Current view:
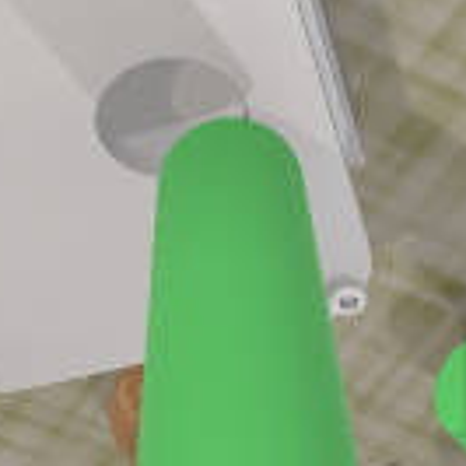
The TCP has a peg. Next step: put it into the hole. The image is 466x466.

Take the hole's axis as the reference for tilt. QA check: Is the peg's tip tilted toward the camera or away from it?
The tip is tilted 21° away from the camera.

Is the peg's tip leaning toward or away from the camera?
It's leaning away from the camera.

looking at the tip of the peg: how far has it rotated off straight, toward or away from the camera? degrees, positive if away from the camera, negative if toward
+21°

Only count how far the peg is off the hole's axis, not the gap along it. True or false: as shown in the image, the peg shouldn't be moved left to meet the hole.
False

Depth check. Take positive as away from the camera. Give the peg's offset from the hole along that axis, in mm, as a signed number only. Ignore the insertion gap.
+4

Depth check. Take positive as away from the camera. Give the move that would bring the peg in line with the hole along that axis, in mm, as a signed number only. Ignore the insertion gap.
-4
